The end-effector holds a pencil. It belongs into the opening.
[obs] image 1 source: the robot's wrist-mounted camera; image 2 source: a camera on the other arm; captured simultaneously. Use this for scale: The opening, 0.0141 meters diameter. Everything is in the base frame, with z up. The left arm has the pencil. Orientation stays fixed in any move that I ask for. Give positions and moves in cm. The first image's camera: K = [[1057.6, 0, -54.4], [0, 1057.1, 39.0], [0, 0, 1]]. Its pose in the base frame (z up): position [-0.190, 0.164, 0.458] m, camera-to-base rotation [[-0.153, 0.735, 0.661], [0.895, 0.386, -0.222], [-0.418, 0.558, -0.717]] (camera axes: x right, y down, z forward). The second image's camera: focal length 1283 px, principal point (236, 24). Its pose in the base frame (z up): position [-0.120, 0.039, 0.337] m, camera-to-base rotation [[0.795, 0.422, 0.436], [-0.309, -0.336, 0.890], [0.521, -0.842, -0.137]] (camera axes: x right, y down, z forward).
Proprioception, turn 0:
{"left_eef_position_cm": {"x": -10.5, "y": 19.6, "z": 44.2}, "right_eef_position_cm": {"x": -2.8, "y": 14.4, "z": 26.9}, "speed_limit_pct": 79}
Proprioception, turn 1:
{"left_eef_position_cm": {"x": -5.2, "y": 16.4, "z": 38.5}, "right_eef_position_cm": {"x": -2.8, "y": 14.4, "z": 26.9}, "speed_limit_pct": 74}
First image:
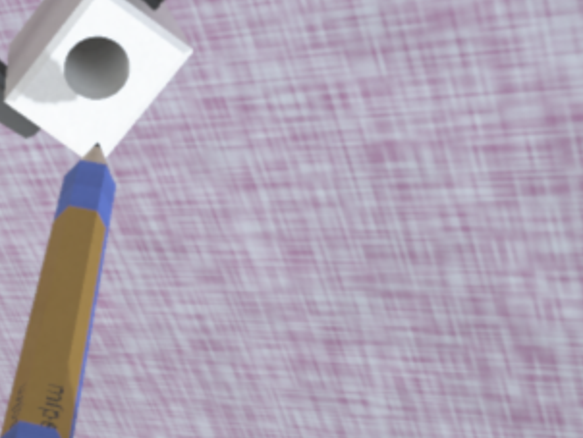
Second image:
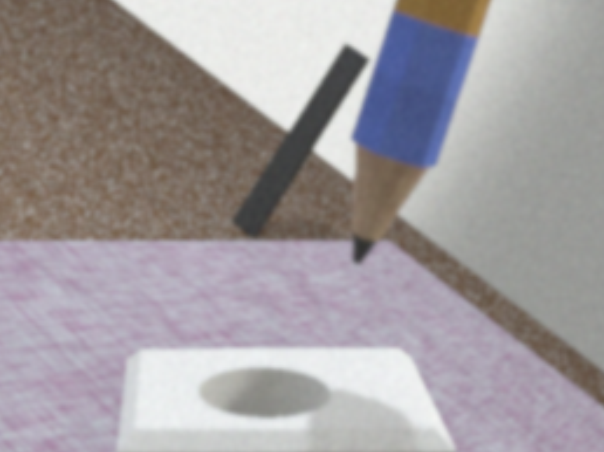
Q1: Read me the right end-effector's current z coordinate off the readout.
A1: 26.9
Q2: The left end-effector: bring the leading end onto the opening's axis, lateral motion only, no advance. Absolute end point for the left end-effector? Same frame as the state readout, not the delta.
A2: {"x": -6.3, "y": 16.0, "z": 38.0}
